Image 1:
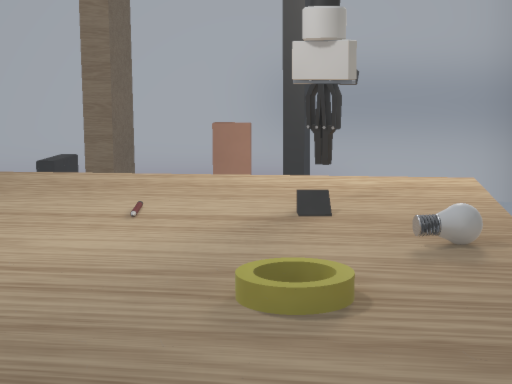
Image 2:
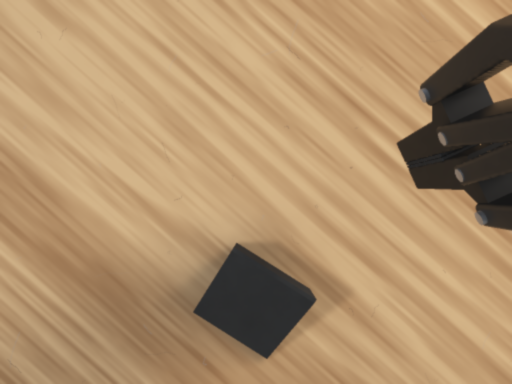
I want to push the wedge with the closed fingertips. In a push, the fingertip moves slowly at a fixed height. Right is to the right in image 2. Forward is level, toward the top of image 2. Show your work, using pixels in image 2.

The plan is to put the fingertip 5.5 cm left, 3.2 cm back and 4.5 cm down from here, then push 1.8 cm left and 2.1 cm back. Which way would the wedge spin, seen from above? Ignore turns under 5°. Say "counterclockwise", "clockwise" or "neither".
Center of mass: (257, 293)
Path: (288, 228) to (253, 269)
Looking along the push, its line passes 1.0 cm right of the center of mass.
Pushing on the right turns it counterclockwise.
Answer: counterclockwise
